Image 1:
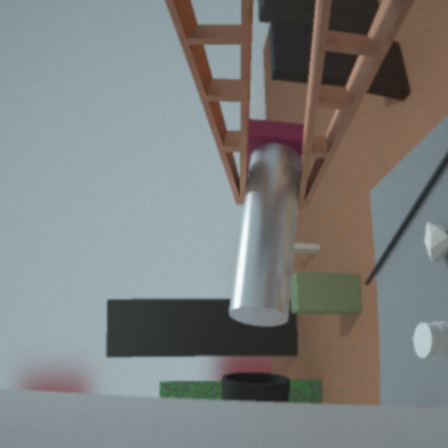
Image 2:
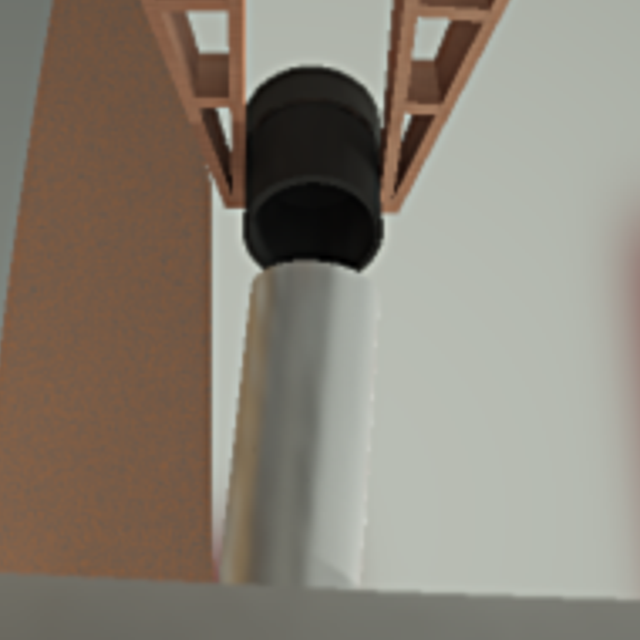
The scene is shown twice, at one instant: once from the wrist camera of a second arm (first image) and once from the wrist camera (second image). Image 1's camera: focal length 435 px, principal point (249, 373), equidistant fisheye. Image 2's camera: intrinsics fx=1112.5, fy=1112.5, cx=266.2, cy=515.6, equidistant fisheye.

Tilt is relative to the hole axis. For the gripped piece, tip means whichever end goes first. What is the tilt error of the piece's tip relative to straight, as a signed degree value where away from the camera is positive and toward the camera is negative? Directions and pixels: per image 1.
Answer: -21.1°

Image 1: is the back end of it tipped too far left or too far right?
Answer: right

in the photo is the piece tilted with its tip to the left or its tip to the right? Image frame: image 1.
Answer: left

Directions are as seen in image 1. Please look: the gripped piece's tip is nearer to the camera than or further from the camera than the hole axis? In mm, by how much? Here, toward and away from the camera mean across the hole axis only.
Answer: nearer, 5.6 mm

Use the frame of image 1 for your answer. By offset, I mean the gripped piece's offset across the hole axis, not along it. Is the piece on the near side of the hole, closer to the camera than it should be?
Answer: Yes

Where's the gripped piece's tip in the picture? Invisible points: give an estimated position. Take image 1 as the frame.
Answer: (258, 316)

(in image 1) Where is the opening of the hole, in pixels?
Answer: (255, 377)

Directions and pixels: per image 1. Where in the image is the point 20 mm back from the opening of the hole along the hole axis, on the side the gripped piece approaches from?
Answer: (257, 328)

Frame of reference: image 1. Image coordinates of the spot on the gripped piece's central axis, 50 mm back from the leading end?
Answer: (270, 207)

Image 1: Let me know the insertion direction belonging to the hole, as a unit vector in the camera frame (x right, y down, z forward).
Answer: [-0.04, 0.98, 0.17]

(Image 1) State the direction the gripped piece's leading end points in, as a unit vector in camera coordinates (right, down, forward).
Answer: [-0.11, 0.97, -0.20]

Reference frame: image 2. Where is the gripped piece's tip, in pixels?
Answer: (314, 293)

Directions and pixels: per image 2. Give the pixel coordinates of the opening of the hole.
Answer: (313, 233)

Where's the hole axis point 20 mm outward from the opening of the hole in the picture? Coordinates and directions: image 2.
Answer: (313, 299)

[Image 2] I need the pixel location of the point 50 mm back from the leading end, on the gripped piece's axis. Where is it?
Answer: (290, 569)

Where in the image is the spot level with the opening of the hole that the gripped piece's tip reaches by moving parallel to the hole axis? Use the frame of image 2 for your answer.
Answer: (313, 210)

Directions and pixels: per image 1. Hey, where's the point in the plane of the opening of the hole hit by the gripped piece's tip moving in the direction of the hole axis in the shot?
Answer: (256, 380)
